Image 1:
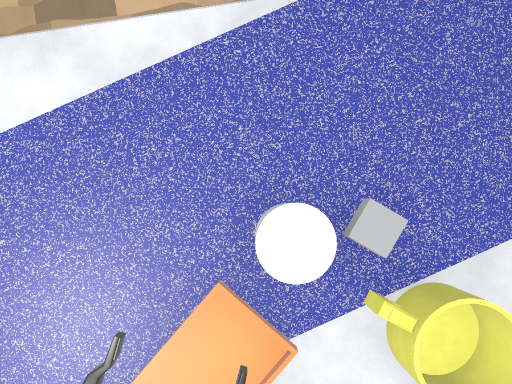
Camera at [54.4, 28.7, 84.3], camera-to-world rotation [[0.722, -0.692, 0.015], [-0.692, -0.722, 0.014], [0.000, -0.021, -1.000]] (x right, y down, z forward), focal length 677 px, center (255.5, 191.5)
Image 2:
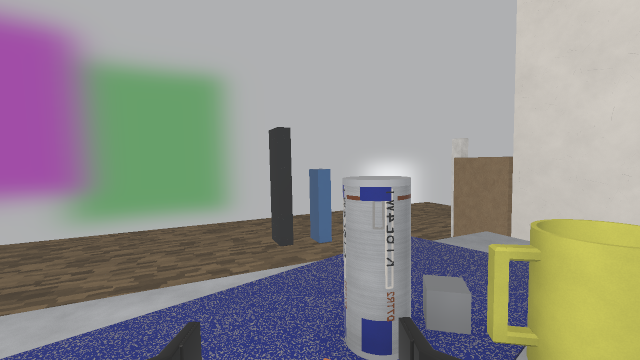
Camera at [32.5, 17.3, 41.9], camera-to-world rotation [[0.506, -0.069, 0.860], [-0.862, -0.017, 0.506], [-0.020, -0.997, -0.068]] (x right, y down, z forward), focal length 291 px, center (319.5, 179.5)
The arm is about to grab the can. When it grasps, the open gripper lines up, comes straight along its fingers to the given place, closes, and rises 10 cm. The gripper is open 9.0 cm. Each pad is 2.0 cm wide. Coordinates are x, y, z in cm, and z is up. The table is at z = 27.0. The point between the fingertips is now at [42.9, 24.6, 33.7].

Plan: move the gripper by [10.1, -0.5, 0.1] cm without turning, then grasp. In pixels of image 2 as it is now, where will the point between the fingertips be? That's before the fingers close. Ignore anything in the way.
[382, 266]

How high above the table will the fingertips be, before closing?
6.8 cm

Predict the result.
It slips out as the fingers close.

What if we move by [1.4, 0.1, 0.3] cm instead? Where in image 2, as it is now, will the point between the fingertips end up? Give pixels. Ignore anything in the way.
[314, 318]

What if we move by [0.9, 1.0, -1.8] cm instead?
[294, 357]
